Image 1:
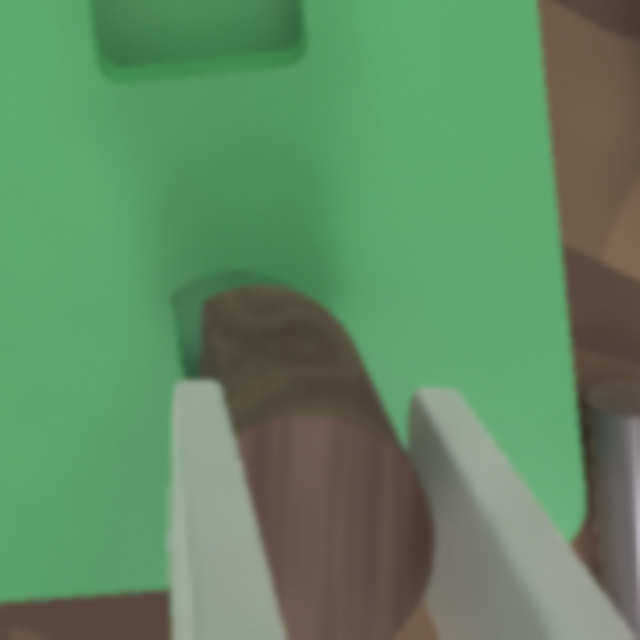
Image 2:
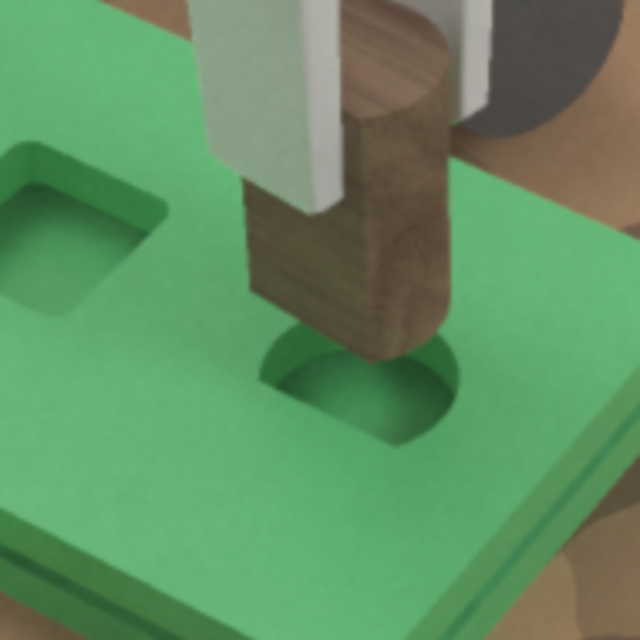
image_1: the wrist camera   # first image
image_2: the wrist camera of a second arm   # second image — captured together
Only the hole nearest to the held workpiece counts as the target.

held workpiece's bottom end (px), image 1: (259, 389)
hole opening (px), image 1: (240, 368)
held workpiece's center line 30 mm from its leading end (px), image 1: (301, 530)
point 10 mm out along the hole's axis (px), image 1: (243, 411)
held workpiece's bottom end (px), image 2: (349, 299)
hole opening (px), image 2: (359, 378)
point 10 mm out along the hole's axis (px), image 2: (356, 316)
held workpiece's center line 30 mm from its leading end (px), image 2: (340, 74)
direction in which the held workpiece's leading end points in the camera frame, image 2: [0.00, 0.61, 0.79]
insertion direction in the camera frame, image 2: [0.00, 0.53, 0.85]
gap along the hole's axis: 9.8 mm
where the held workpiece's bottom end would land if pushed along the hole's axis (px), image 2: (352, 360)
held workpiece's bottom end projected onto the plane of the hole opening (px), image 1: (254, 348)

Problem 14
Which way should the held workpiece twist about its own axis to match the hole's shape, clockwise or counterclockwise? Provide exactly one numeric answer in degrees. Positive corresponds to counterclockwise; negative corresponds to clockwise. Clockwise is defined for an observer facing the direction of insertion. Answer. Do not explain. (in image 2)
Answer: +9

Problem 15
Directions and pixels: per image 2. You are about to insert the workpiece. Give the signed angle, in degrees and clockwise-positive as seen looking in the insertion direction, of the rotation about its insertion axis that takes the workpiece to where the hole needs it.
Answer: -9°

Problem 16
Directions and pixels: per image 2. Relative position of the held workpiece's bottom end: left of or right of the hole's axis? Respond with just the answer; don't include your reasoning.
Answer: left

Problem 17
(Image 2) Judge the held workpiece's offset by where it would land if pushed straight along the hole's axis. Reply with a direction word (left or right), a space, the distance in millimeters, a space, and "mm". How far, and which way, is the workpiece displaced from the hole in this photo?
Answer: left 0.7 mm

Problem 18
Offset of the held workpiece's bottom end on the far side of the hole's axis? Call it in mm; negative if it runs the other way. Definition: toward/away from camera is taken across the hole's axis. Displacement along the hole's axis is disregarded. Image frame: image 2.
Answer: +3.0

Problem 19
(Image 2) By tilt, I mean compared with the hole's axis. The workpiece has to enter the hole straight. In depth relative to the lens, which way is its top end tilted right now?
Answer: Away from the lens

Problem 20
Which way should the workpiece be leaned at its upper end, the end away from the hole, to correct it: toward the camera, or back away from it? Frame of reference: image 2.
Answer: Toward the camera

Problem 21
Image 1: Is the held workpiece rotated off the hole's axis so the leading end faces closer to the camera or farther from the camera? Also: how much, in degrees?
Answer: farther, 3 deg

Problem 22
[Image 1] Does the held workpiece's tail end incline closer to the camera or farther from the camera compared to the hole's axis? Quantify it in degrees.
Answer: closer, 3 deg
